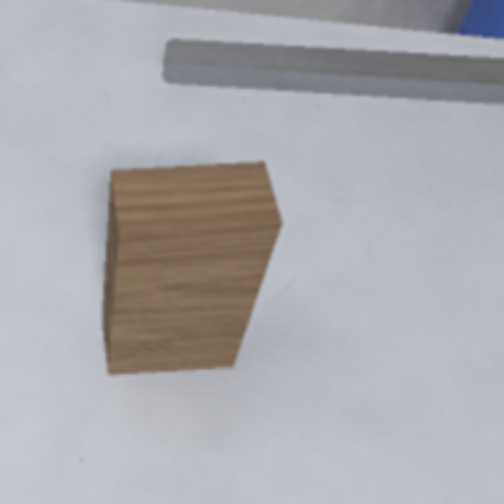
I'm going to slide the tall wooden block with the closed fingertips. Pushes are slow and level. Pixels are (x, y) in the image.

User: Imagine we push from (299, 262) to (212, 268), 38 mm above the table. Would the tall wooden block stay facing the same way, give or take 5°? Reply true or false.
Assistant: false
